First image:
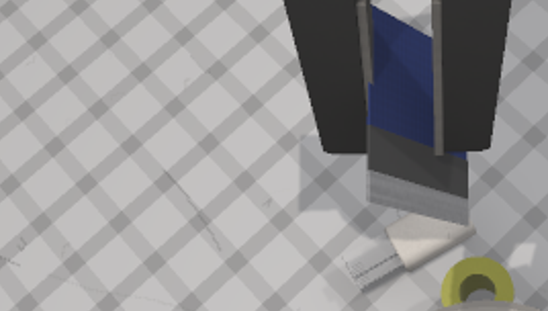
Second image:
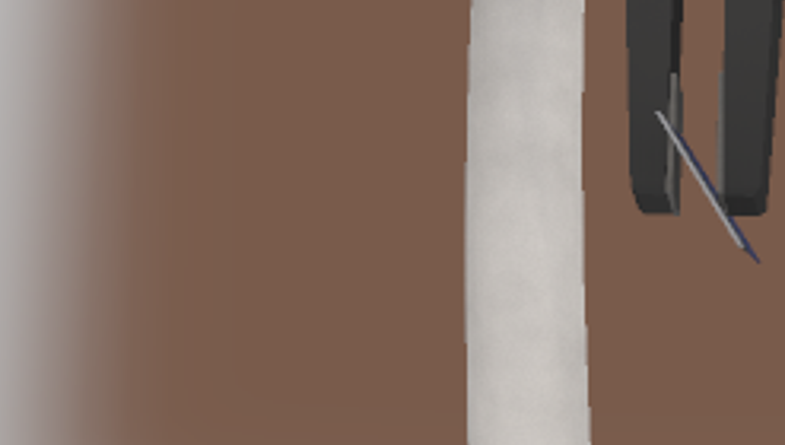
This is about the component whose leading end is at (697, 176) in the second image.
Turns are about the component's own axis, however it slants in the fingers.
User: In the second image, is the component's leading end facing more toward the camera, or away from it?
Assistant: toward
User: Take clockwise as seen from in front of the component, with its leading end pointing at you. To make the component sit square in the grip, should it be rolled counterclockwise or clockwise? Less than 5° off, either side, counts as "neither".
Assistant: clockwise
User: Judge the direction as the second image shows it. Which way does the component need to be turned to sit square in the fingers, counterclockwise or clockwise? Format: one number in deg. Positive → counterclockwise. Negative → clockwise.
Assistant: -28
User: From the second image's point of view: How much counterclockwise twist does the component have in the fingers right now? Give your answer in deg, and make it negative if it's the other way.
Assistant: 28
